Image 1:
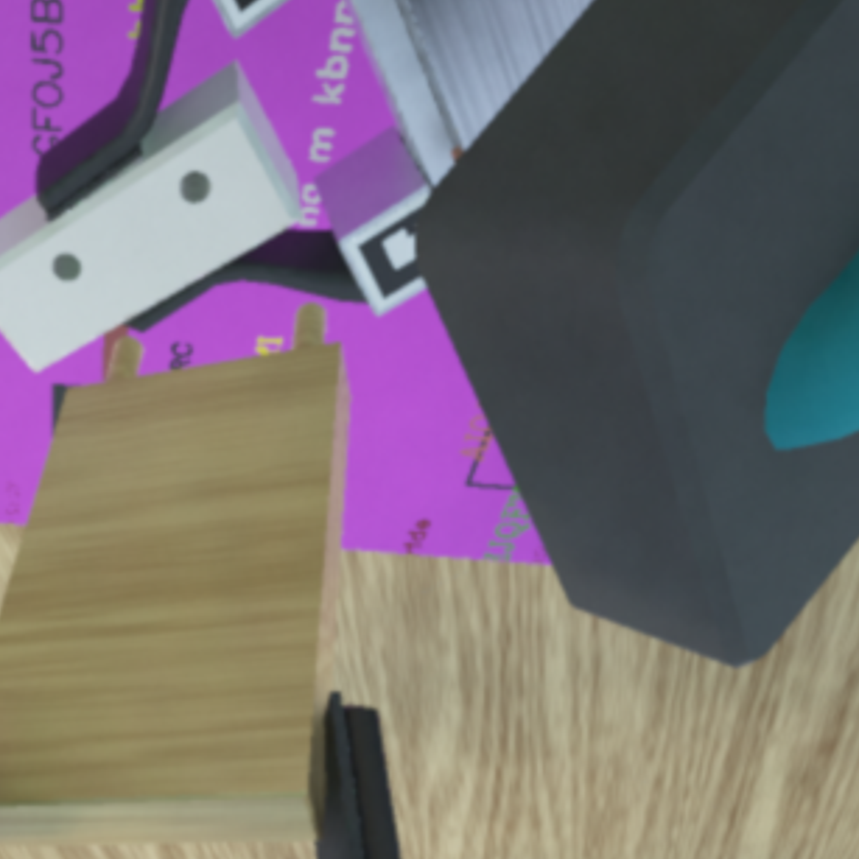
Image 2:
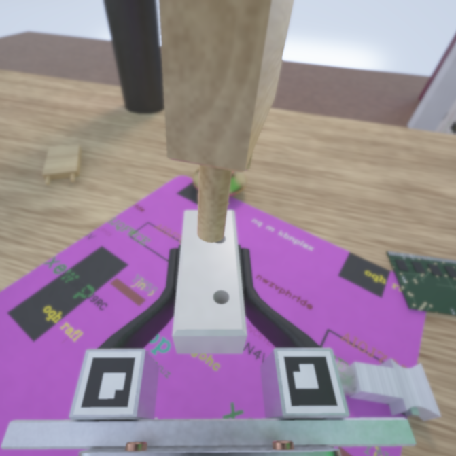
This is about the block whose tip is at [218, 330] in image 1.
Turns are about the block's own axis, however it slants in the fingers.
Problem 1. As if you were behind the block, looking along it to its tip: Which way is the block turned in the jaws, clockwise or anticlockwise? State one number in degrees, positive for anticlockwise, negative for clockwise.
17.1
